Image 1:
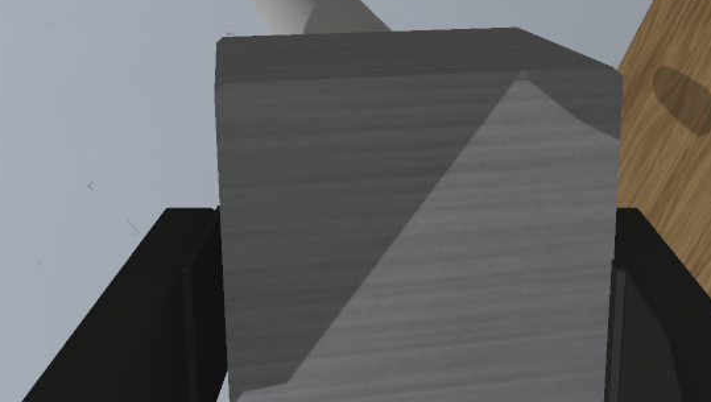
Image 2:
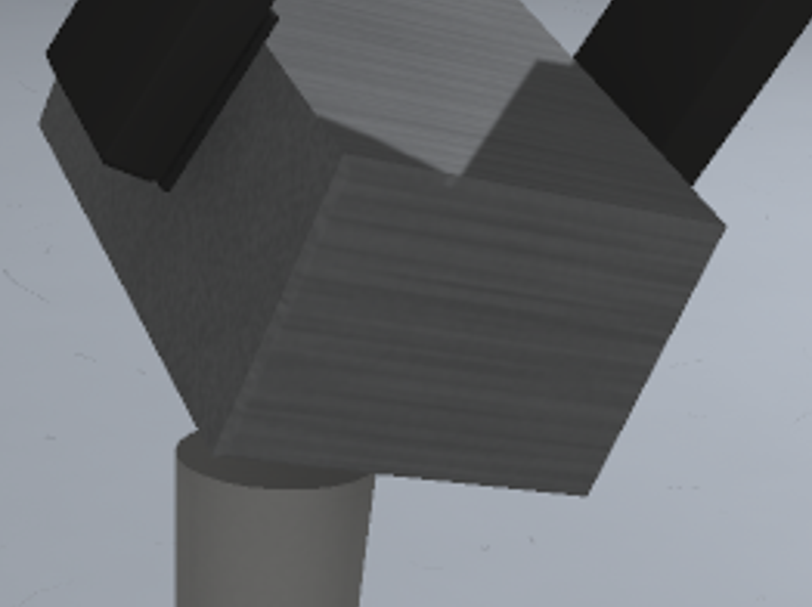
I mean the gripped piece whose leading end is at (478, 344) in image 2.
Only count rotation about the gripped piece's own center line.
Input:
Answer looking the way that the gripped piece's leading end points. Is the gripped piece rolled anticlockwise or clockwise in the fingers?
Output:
Clockwise
